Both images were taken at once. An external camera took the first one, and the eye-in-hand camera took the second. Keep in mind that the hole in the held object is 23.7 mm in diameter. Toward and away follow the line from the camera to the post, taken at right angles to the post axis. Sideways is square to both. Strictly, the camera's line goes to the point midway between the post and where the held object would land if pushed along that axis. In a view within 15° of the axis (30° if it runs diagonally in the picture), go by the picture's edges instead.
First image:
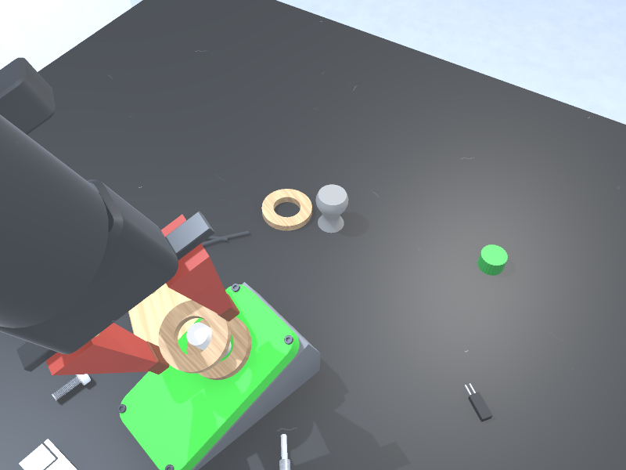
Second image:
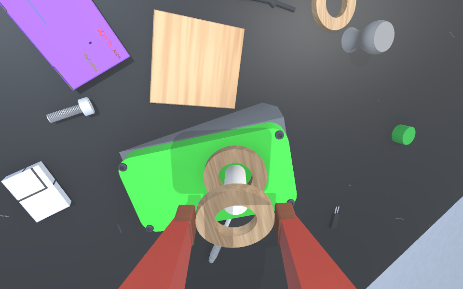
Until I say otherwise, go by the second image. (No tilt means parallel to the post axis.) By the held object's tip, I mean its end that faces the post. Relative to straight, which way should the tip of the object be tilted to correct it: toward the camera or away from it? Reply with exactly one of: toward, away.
away
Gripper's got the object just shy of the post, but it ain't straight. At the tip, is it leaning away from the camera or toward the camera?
Toward
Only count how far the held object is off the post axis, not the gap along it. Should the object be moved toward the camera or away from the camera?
toward the camera
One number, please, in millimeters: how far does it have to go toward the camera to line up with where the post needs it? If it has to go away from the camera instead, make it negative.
+3.2 mm
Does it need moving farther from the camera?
No.
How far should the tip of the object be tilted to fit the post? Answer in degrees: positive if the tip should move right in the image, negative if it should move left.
+4°
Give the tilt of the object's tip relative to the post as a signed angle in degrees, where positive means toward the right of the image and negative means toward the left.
-4°
